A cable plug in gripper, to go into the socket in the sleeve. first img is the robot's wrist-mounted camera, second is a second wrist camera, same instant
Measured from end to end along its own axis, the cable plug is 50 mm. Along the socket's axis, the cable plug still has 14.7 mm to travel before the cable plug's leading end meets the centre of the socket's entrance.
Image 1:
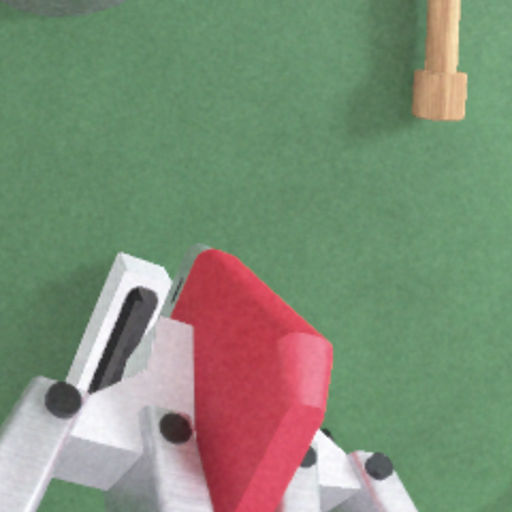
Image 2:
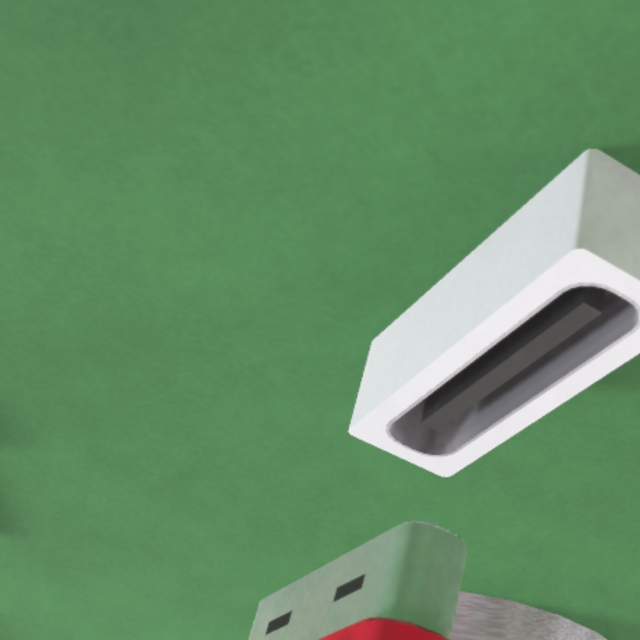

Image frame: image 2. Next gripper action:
Swing the cable plug's tail end 3° towards the camera, pivoting on its tip. Move the cable plug 9.6 mm right and 14.8 mm towards the camera. Then push it straight in.
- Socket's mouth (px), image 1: (119,352)
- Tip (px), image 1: (172,320)
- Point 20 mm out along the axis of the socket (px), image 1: (135,403)
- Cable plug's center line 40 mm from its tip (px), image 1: (245,435)
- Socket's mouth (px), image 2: (502,379)
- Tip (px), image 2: (354,576)
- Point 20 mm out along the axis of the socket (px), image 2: (467,585)
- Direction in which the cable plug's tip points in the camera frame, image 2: [0.17, -0.80, 0.57]
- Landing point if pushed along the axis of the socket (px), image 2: (387,440)
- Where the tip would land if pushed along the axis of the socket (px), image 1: (157,289)
